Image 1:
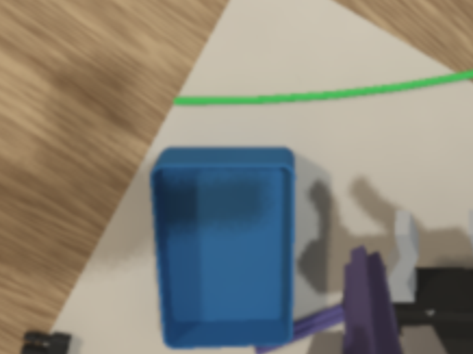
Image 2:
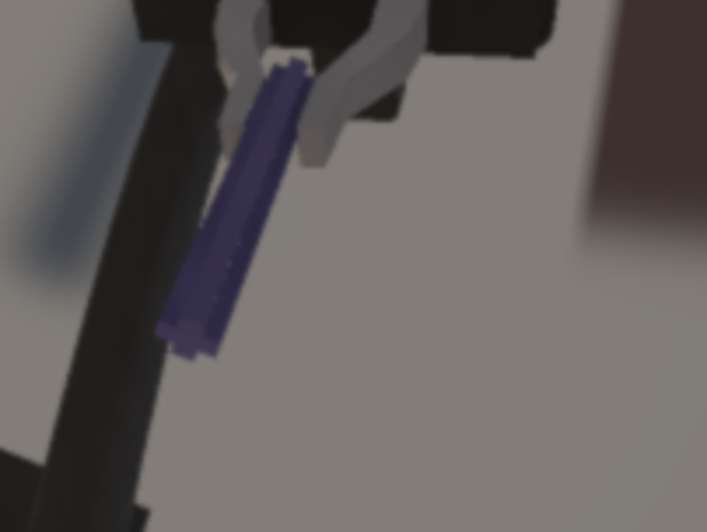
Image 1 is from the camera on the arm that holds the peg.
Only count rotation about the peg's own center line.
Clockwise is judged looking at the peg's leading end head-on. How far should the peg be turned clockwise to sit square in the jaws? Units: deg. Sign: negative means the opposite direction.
-19
